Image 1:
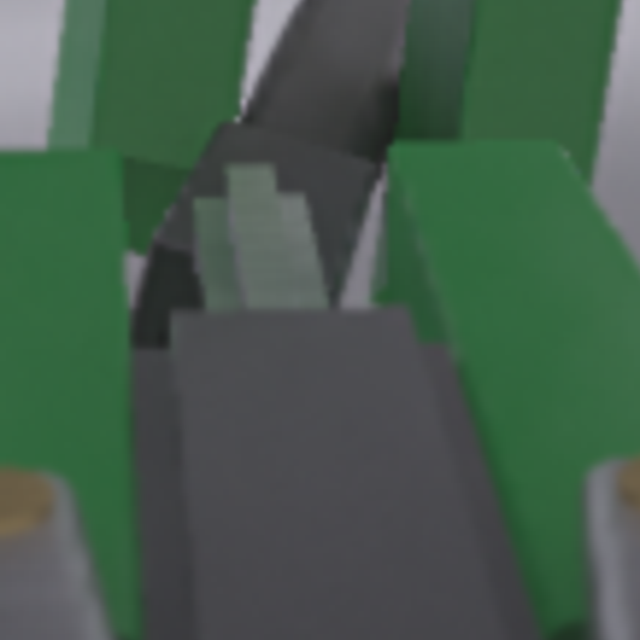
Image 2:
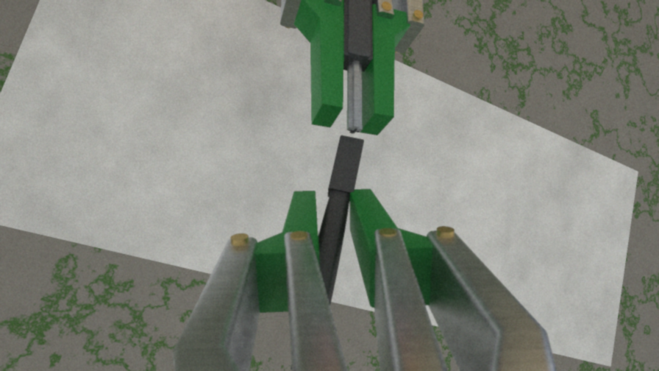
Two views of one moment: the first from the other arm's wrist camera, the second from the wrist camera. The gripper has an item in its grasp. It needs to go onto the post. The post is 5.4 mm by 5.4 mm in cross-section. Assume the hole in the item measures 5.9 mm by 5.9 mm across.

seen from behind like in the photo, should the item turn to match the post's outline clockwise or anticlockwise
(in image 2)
clockwise

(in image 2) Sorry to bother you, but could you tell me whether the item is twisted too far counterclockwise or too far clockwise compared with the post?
Counterclockwise

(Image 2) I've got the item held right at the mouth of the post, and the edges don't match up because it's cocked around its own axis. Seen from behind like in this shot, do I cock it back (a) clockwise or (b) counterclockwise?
a

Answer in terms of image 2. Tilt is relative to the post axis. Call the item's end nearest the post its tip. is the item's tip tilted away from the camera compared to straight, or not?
yes

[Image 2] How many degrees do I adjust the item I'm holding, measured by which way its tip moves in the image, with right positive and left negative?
-11°

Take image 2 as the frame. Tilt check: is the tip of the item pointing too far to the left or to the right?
right

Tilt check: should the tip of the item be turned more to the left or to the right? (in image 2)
left

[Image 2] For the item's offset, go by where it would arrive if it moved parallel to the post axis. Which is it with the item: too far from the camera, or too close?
Too far from the camera, 8 mm.

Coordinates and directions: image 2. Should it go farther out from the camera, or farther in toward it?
Farther in toward the camera, 8 mm.

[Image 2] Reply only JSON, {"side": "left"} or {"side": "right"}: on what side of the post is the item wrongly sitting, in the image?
{"side": "left"}
